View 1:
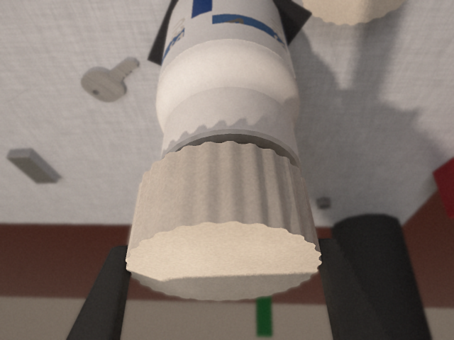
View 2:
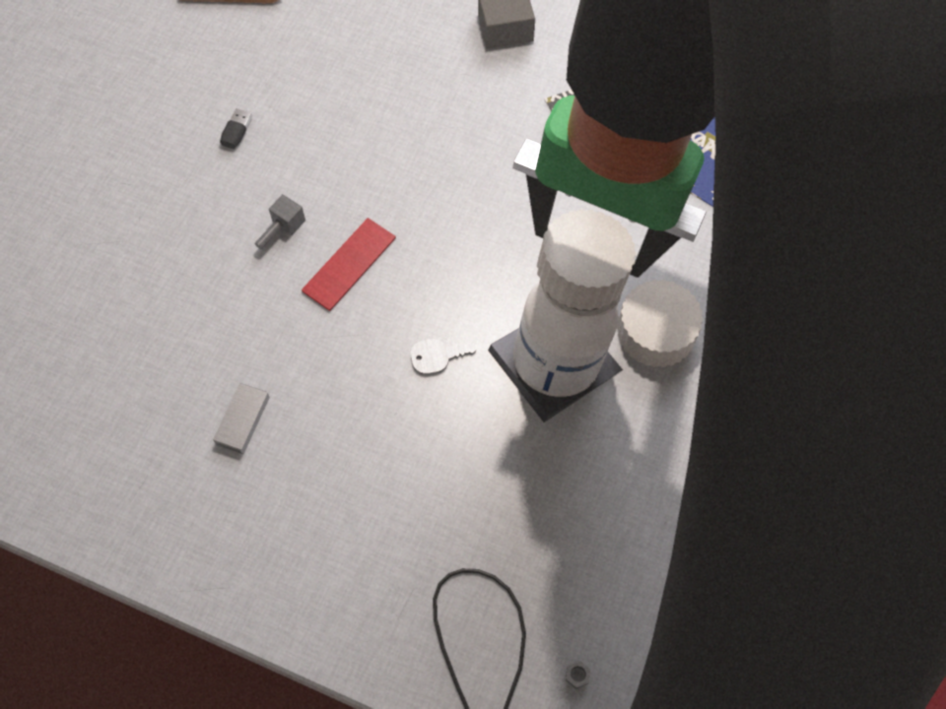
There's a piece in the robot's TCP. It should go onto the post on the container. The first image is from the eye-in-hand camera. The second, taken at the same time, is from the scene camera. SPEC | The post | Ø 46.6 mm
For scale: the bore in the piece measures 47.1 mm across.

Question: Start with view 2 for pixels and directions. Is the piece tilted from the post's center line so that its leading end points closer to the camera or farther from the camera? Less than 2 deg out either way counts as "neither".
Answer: neither

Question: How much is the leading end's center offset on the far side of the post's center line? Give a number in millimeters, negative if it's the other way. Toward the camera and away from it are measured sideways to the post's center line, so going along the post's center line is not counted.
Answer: +1.8

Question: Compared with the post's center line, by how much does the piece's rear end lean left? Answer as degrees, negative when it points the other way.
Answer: -0.2
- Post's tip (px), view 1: (230, 182)
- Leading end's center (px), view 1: (222, 198)
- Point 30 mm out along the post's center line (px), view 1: (233, 271)
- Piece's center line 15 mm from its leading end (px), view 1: (223, 242)
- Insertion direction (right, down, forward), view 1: [-0.02, -0.78, 0.63]
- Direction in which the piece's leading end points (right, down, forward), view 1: [-0.02, -0.77, 0.63]
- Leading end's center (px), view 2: (581, 271)
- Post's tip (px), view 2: (582, 281)
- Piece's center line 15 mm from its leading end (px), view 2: (586, 256)
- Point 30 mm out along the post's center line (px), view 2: (592, 252)
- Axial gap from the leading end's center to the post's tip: 7.3 mm
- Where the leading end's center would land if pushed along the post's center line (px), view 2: (579, 278)
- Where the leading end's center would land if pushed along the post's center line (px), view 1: (222, 179)
